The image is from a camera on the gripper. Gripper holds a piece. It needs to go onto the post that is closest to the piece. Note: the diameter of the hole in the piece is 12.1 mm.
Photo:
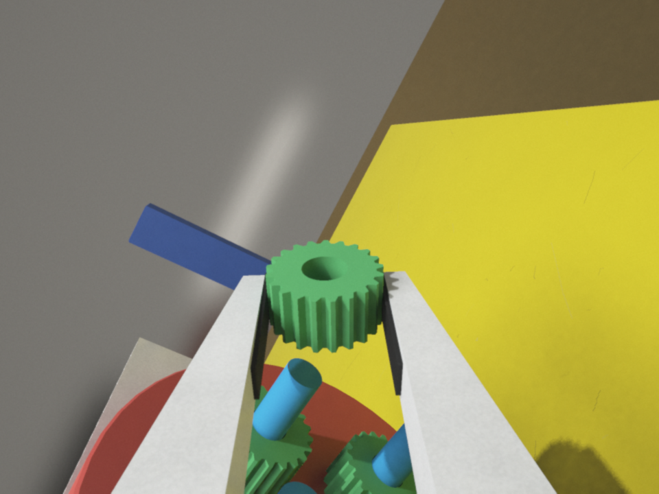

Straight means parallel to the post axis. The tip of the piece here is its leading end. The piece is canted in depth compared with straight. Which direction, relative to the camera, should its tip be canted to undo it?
Toward the camera
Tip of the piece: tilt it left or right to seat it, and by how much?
Left by 28°
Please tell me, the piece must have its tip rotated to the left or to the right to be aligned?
To the left.
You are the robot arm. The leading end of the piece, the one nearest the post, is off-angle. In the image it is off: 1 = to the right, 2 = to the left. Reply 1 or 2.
1
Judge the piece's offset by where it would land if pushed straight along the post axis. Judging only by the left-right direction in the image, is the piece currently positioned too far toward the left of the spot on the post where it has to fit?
Yes
